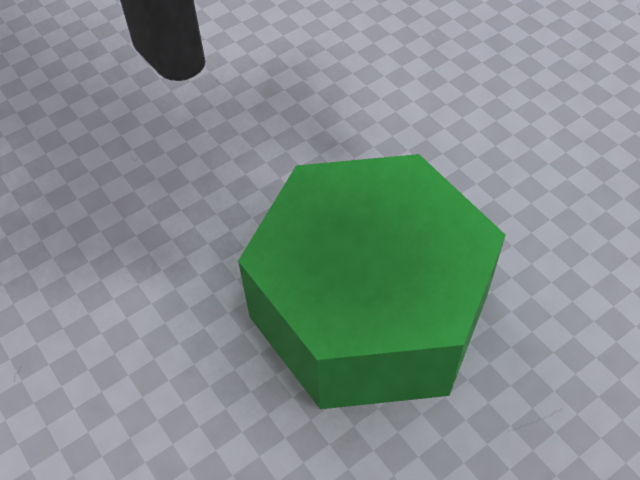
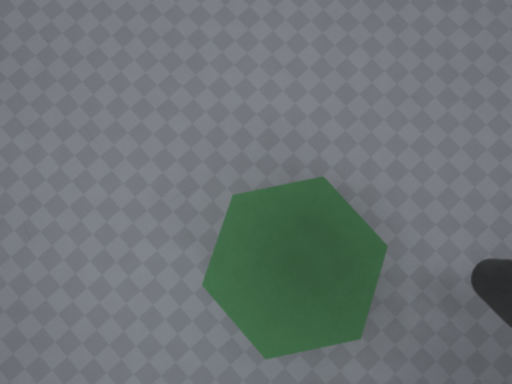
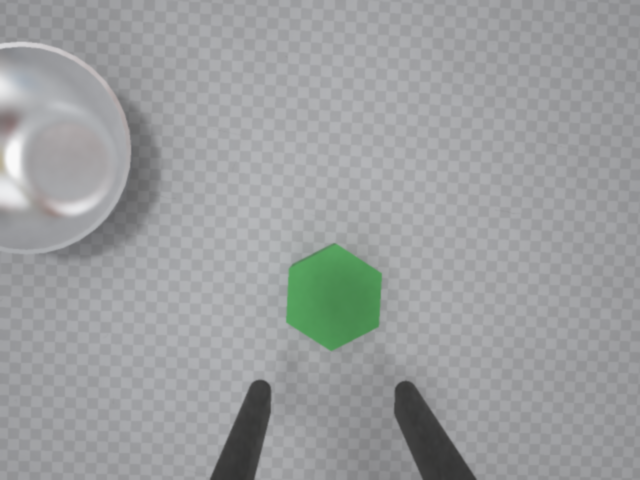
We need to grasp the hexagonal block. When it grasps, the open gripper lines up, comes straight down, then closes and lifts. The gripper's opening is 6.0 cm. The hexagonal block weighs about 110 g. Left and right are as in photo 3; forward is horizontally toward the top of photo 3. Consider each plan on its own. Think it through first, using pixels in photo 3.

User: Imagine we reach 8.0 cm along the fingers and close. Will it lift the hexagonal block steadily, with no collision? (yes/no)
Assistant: Open fingertips: (287, 340) and (365, 340)
Their height above the table: 1.6 cm
Way in: clear.
The fingers overlap it by 1.7 cm from their tips.
They meet a corner or a slope.
That's too steep for friction to hold.
Answer: no

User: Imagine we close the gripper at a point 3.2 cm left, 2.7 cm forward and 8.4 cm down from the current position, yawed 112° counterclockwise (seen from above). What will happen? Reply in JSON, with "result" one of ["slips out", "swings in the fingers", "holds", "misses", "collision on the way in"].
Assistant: Open fingertips: (271, 268) and (299, 340)
Their height above the table: 1.2 cm
Way in: clear.
The fingers overlap it by 2.0 cm from their tips.
They meet a corner or a slope.
That's too steep for friction to hold.
Answer: {"result": "slips out"}
